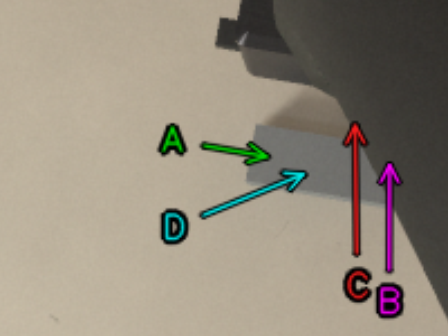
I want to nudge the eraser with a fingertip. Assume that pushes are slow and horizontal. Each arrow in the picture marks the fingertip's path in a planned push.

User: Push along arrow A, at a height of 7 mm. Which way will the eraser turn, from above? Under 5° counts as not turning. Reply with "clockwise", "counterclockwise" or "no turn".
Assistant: no turn
